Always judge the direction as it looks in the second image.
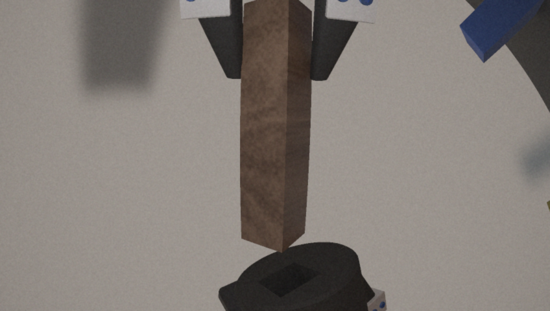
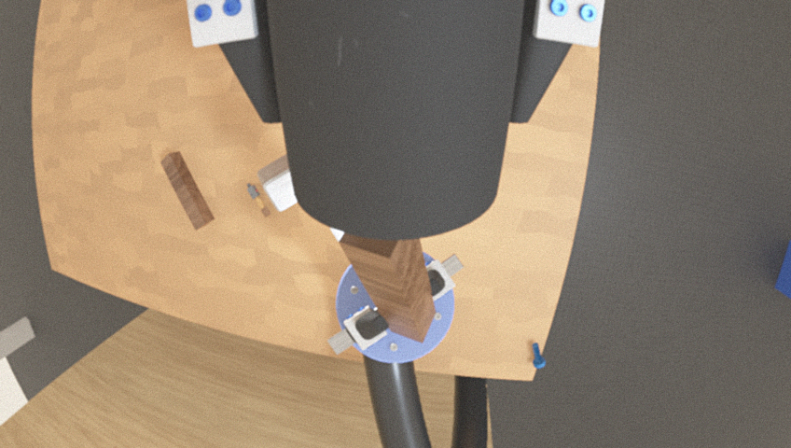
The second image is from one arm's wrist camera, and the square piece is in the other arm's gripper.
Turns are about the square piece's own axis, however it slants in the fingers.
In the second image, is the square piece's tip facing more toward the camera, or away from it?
toward

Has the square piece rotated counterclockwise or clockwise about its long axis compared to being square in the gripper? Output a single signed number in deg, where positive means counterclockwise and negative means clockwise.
+31.7

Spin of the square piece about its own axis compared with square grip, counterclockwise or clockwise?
counterclockwise
